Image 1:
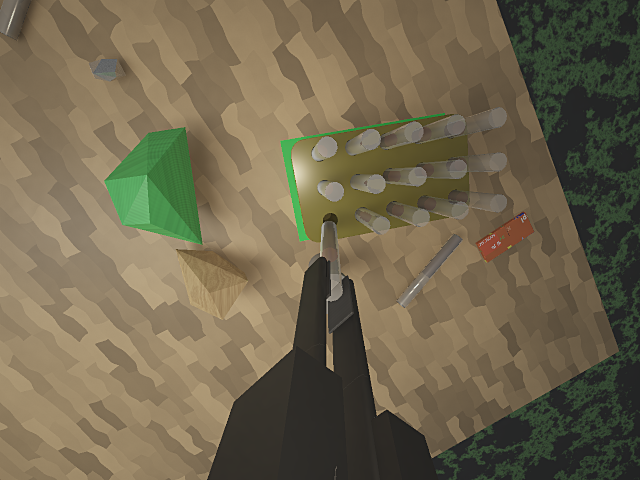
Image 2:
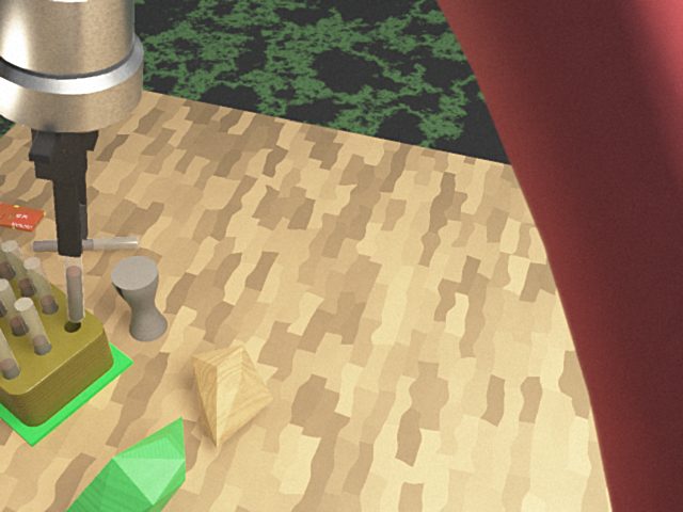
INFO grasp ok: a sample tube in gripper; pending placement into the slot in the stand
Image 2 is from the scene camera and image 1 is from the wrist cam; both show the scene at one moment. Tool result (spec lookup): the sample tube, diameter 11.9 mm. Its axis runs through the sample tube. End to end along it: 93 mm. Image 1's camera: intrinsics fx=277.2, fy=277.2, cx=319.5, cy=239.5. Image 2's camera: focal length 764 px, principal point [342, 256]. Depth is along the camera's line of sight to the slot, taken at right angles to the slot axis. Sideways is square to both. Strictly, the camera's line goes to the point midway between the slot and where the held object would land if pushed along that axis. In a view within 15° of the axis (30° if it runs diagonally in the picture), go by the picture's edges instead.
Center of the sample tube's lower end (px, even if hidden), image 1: [329, 227]
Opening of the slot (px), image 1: [330, 220]
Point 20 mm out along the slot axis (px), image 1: [333, 224]
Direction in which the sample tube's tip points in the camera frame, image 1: [0.02, -0.37, 0.93]
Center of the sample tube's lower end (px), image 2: [76, 317]
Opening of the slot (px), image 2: [72, 326]
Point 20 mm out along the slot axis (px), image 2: [66, 309]
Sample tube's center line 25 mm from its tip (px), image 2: [75, 295]
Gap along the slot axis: 10 mm
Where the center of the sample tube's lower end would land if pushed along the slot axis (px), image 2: [79, 325]
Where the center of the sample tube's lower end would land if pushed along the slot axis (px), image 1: [327, 225]

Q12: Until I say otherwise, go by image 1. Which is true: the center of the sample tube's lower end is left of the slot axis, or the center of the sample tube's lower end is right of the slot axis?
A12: Left

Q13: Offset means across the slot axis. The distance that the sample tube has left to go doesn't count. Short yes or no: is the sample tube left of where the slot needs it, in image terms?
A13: Yes

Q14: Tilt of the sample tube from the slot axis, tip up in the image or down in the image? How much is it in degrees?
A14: 8.2 degrees up

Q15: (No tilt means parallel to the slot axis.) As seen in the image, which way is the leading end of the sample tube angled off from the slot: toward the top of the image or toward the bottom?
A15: top

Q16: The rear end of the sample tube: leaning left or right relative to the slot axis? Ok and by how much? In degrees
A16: 6.9 degrees left

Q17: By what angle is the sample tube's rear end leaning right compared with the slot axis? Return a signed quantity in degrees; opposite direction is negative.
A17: -6.9

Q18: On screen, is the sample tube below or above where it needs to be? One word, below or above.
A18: below

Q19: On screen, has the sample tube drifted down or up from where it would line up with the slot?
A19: Down
